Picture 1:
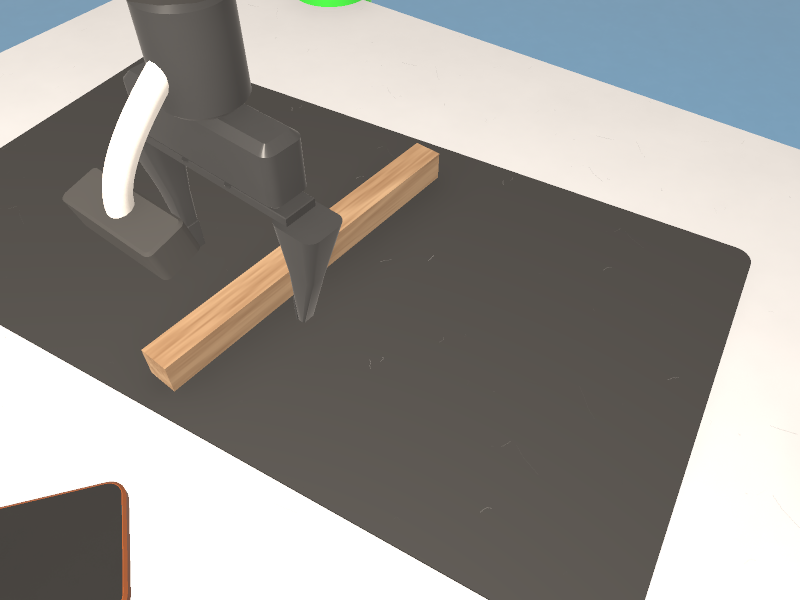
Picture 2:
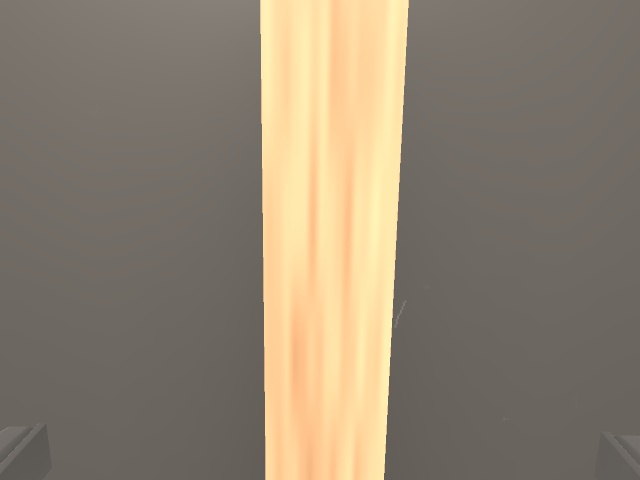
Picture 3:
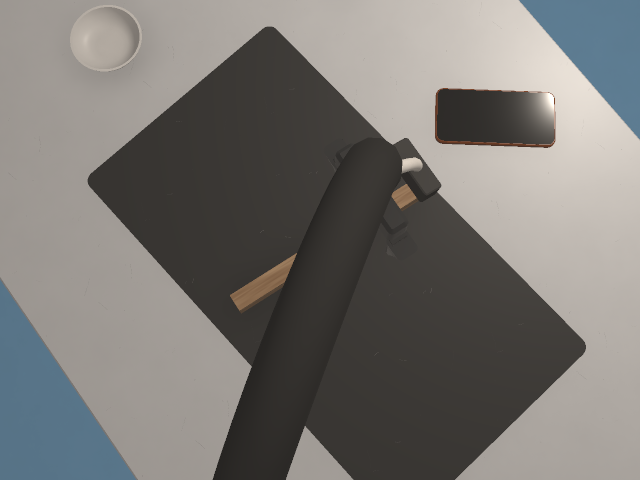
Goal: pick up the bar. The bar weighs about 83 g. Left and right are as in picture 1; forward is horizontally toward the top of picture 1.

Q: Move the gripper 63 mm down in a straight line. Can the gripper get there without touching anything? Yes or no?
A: No
